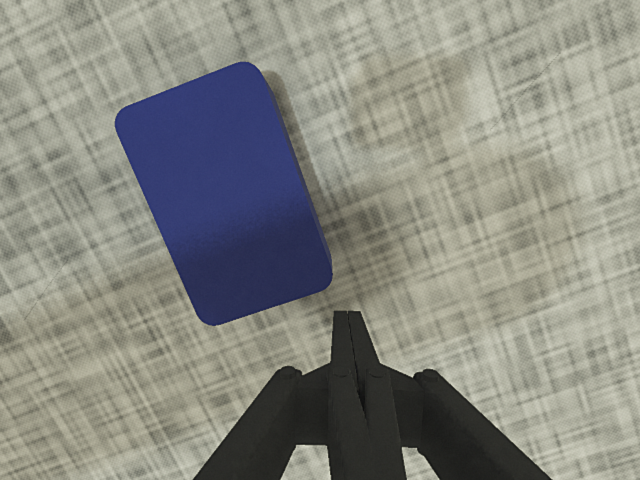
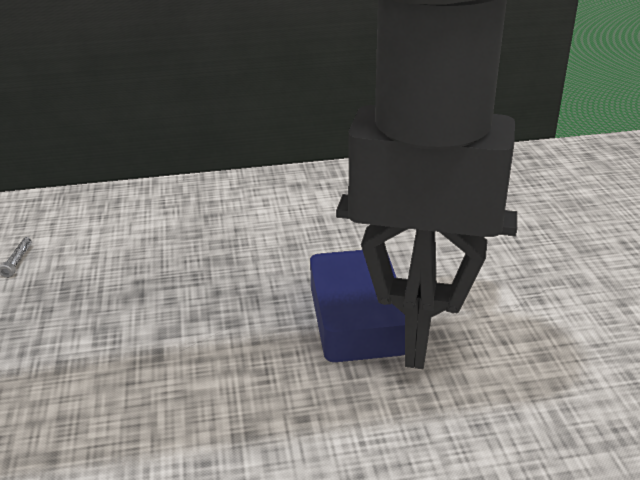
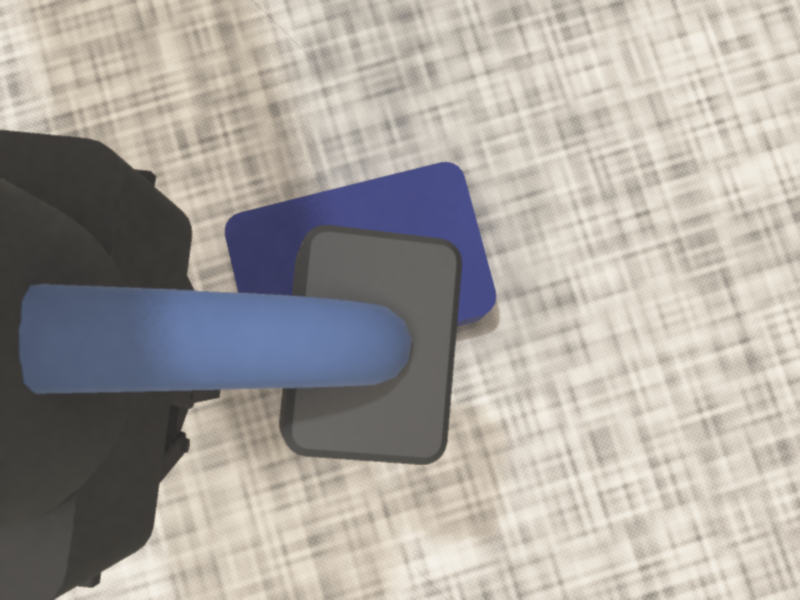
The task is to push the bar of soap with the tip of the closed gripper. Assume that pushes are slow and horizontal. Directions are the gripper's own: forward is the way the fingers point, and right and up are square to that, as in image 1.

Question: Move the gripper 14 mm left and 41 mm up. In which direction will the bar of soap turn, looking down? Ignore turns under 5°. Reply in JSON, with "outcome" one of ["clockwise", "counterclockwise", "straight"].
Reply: {"outcome": "counterclockwise"}

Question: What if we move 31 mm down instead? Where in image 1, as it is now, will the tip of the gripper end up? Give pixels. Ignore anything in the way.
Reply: [344, 392]
